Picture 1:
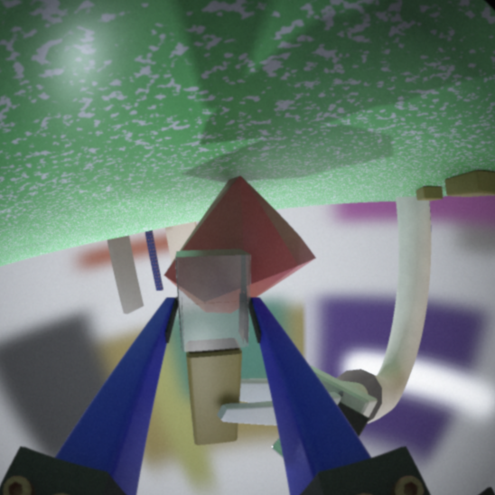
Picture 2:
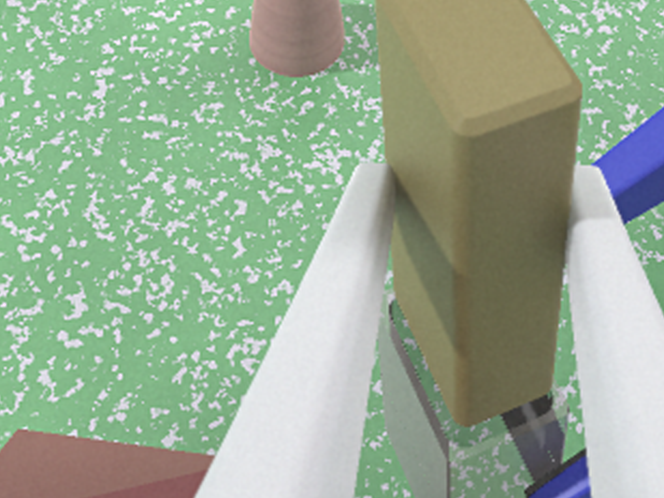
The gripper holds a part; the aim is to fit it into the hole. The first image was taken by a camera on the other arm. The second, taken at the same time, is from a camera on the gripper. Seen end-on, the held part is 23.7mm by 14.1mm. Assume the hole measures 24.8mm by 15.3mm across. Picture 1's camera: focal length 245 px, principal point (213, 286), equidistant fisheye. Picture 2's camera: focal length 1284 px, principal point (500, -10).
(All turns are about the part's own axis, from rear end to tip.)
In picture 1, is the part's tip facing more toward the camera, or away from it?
toward

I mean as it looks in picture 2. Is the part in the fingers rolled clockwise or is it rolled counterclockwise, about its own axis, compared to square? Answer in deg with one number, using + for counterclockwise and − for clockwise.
25.3

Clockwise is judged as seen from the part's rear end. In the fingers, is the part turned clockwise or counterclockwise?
counterclockwise
